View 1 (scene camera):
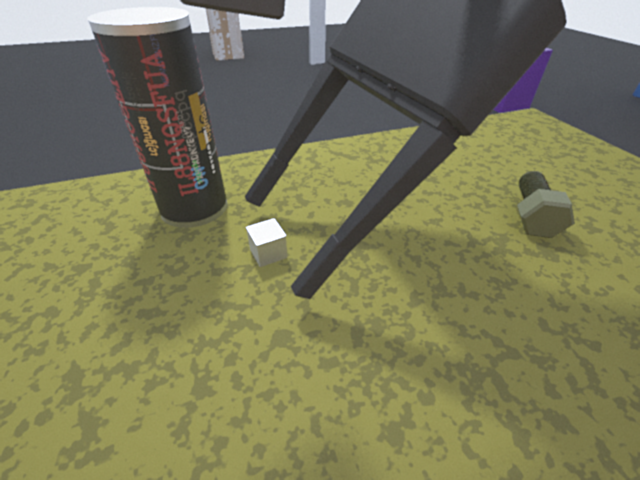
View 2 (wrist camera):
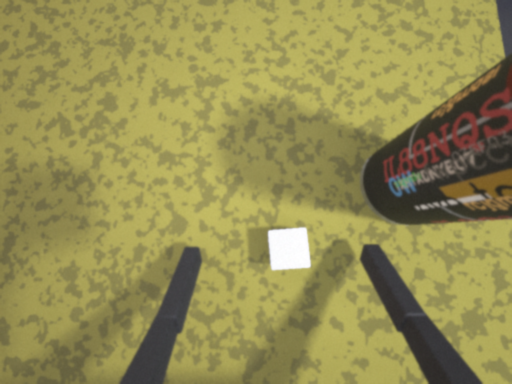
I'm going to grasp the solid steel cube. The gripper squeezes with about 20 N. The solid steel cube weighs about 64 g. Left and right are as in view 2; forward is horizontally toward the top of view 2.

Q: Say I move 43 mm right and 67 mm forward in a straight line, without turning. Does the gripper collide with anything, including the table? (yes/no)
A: yes
